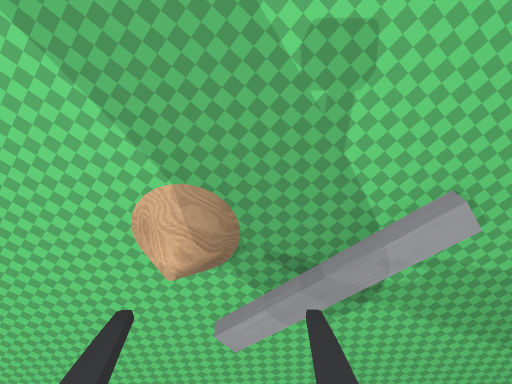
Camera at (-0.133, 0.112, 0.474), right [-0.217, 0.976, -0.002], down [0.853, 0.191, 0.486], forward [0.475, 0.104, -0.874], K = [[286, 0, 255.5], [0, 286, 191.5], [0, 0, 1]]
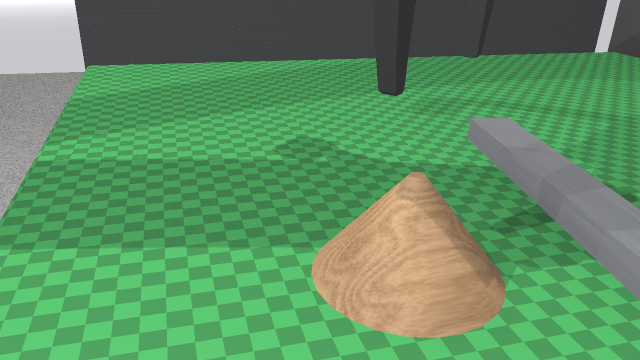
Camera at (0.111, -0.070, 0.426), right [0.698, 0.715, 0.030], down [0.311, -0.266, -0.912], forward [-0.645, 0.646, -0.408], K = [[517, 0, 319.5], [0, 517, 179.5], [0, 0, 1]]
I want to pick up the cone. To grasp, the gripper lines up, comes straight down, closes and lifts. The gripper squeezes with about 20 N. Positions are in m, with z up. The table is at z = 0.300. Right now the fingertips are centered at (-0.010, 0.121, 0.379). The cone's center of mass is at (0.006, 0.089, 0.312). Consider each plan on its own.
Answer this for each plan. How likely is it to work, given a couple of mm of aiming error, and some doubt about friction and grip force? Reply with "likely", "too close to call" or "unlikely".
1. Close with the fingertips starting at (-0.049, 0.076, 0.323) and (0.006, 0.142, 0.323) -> unlikely
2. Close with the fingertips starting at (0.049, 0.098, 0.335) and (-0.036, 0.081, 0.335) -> unlikely
